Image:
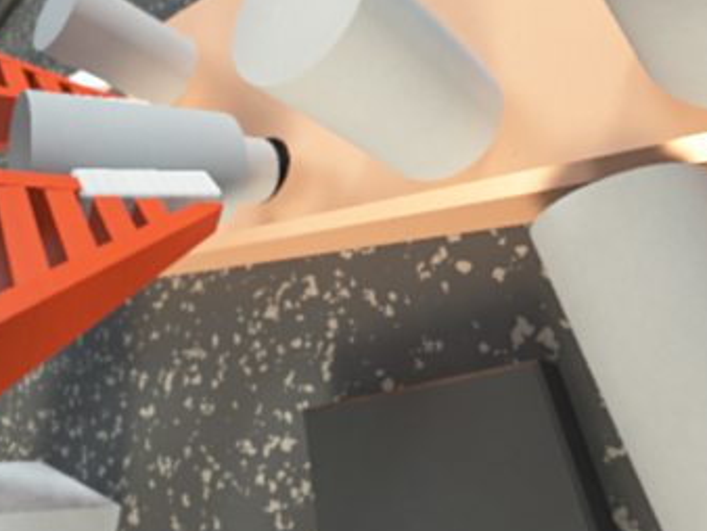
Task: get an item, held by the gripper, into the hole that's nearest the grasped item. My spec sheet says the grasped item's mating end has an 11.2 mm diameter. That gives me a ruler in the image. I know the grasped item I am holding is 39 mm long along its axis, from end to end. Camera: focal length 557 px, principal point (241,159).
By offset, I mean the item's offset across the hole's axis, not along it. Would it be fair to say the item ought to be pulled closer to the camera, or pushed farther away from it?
pushed
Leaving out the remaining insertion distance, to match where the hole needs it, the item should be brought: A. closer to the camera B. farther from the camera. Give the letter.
B
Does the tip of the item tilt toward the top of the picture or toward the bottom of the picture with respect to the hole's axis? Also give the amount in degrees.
18.1° up
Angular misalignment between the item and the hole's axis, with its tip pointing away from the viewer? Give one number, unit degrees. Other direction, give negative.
-5.9
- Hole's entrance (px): (263,170)
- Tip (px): (260,171)
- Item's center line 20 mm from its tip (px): (151,164)
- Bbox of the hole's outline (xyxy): [238, 137, 290, 204]
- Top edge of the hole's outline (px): (278,138)
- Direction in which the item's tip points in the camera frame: [0.85, 0.06, 0.52]
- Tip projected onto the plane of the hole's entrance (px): (272,176)
